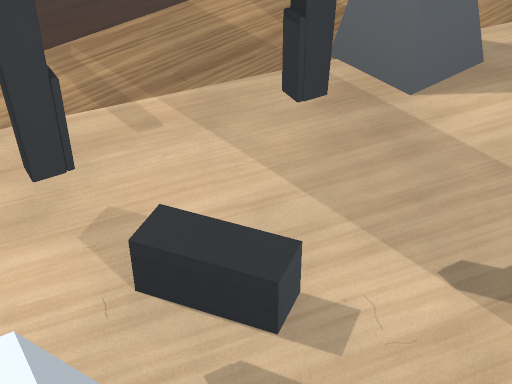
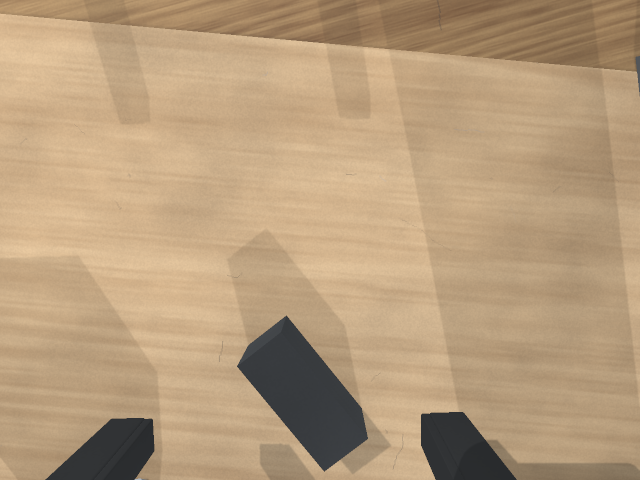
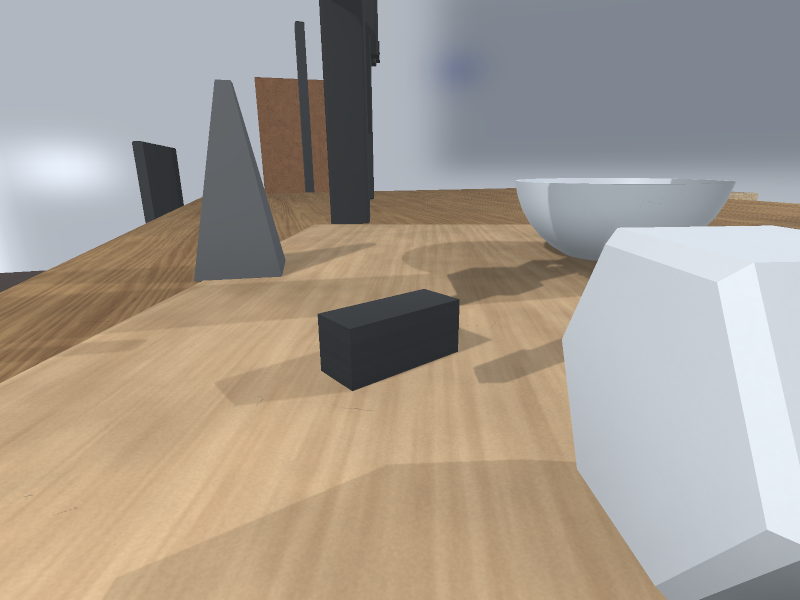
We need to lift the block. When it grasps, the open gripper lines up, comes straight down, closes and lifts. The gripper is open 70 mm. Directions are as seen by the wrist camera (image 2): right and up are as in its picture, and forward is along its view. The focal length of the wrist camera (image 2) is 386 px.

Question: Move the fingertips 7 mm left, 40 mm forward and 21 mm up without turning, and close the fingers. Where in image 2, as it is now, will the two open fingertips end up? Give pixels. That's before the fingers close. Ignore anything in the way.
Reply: (181, 323) and (371, 319)

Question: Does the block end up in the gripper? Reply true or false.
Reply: false

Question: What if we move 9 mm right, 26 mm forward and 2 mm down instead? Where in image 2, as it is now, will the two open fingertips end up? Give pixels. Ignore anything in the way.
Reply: (214, 399) and (426, 395)
